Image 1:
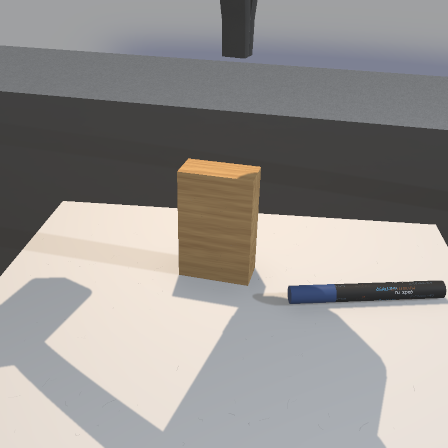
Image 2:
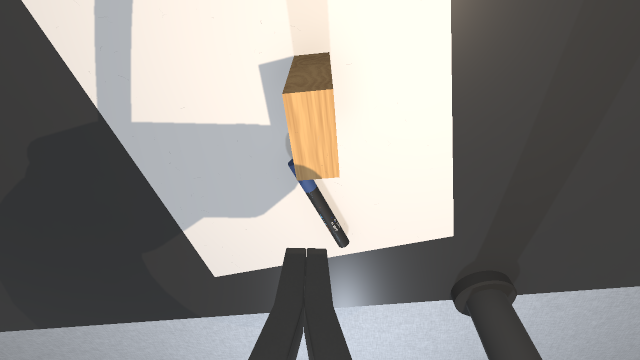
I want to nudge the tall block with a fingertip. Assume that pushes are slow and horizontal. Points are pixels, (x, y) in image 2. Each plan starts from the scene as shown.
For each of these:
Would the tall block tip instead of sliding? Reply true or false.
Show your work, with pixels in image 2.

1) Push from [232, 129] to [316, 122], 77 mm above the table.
Center of mass: [314, 110]
The push is 77 mm up, and the edge of the base is 16 mm past the center of mass.
Tipping takes table friction over about 0.2, and most tables have more.
Answer: true

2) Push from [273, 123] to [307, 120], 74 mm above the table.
Center of mass: [314, 110]
The push is 74 mm up, and the edge of the base is 16 mm past the center of mass.
Tipping takes table friction over about 0.2, and most tables have more.
Answer: true
